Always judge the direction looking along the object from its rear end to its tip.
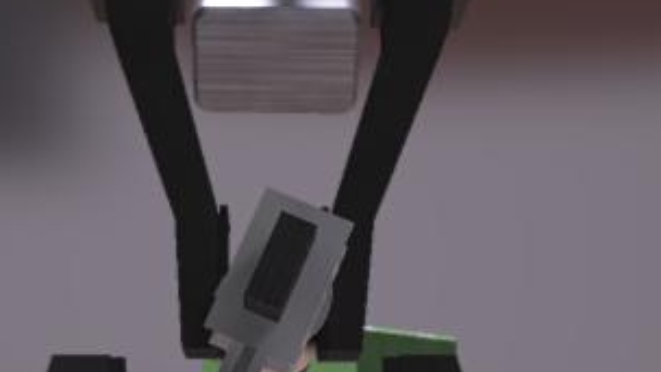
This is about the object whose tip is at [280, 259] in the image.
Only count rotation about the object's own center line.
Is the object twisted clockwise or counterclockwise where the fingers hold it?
counterclockwise
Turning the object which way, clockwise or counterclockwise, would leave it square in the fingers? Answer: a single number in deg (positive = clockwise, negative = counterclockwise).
22.4
